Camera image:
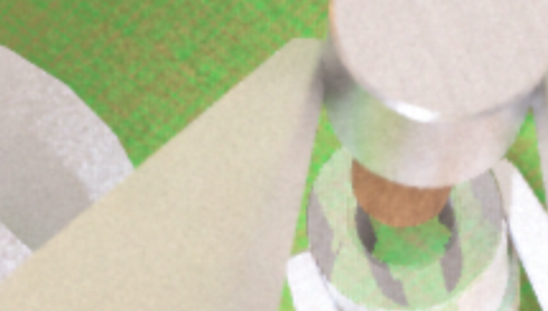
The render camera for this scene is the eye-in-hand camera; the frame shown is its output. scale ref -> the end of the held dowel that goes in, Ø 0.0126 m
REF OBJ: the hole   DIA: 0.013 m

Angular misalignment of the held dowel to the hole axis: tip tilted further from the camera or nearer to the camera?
further
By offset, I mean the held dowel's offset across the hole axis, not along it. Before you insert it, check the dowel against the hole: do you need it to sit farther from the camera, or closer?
Closer
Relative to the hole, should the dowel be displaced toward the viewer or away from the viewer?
Toward the viewer
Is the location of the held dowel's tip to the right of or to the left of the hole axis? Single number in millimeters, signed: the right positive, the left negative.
0.9
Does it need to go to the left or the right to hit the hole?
left
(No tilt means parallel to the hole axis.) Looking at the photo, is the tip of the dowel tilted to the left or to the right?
To the left.
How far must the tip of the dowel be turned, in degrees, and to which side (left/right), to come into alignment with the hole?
10 degrees, right
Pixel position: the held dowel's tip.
(401, 176)
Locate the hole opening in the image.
(403, 212)
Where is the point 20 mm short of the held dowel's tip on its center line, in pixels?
(416, 117)
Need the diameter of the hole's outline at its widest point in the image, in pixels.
101
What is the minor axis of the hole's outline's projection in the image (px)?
97
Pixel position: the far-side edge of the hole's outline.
(391, 166)
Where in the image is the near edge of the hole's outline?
(416, 261)
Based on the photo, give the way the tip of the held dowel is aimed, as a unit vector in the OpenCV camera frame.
[-0.05, 0.52, 0.85]
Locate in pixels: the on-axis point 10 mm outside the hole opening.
(396, 185)
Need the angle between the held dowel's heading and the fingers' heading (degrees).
43
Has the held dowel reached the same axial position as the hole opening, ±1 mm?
no
